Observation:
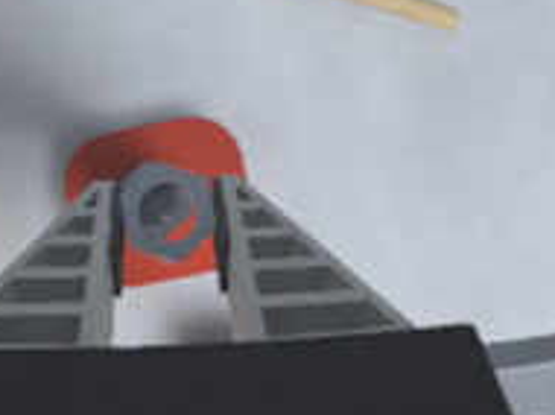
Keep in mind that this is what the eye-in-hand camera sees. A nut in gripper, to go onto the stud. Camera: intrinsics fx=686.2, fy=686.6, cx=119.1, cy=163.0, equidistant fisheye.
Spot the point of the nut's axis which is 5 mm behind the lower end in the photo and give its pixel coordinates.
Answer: (168, 214)
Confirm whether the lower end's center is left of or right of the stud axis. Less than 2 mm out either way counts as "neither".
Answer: right
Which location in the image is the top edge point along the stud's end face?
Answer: (151, 174)
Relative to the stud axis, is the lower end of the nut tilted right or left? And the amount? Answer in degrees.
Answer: left, 2 degrees
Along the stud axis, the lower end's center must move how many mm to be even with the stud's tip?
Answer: Hard to tell from nearly end-on: roughly 2 to 17 mm. A side view would settle it.
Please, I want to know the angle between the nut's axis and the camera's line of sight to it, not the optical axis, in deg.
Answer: 8 degrees
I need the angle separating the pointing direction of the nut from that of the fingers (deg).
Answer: 45 degrees
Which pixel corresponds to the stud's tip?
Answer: (151, 198)
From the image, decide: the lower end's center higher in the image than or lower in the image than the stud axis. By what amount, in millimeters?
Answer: lower, 3.8 mm
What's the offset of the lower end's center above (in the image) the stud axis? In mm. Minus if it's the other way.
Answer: -3.8
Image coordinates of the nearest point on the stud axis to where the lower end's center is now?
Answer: (150, 197)
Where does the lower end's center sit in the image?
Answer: (167, 217)
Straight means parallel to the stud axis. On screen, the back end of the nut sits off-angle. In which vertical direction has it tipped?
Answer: Up
